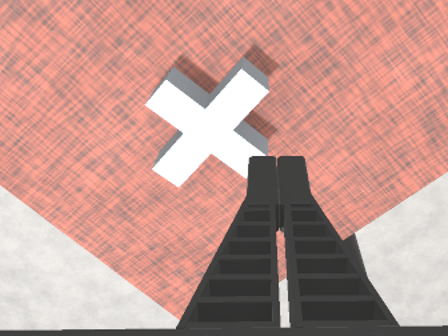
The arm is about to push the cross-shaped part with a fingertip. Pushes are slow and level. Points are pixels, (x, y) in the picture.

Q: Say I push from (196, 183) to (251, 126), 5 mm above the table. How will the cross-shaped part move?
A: It slides, and turns counterclockwise by about 35° (seen from above).
